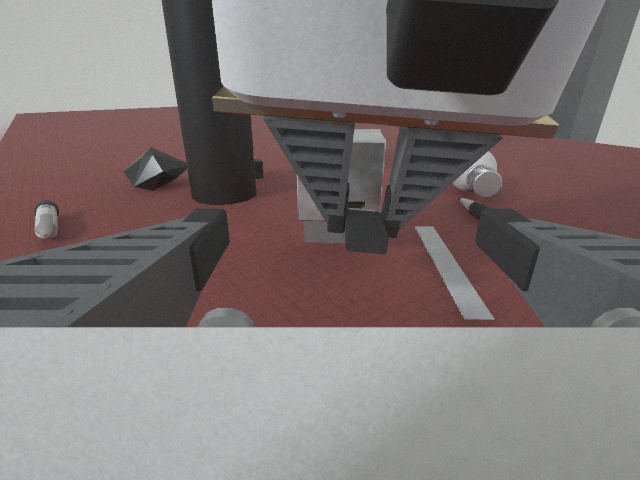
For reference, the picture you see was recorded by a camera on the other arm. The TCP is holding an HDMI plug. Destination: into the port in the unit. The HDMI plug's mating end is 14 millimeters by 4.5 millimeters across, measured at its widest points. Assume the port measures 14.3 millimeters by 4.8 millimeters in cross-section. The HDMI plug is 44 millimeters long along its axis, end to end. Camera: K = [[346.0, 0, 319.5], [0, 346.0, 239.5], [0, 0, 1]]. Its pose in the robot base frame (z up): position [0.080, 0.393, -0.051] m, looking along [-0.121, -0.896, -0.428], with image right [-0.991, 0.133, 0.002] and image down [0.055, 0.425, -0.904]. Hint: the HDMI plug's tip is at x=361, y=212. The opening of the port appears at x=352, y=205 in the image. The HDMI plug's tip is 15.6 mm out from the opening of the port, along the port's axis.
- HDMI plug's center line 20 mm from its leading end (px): x=363, y=225
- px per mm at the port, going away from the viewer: 1.6
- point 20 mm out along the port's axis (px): x=353, y=217
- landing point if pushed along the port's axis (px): x=360, y=203

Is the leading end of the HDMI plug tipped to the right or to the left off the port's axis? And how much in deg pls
1 degree left

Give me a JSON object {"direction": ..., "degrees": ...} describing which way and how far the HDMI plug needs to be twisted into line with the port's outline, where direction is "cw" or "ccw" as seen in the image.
{"direction": "ccw", "degrees": 4}

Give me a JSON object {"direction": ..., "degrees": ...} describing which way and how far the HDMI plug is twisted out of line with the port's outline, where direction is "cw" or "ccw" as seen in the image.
{"direction": "cw", "degrees": 4}

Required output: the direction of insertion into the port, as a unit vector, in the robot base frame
[-0.20, -0.98, 0.00]

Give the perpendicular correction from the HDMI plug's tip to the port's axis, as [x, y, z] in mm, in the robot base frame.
[4.2, -0.8, -1.4]

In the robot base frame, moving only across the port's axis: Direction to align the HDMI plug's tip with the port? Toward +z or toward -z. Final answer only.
-z

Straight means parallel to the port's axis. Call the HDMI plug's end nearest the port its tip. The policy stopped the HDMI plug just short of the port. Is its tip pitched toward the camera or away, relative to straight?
Its tip is pitched away from the camera.

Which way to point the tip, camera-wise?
Toward the camera.

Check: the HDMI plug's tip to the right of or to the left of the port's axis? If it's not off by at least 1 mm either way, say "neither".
right

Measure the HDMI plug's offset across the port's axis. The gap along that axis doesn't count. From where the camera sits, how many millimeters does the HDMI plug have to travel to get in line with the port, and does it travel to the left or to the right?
4 mm, to the left
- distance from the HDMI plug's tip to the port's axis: 4 mm
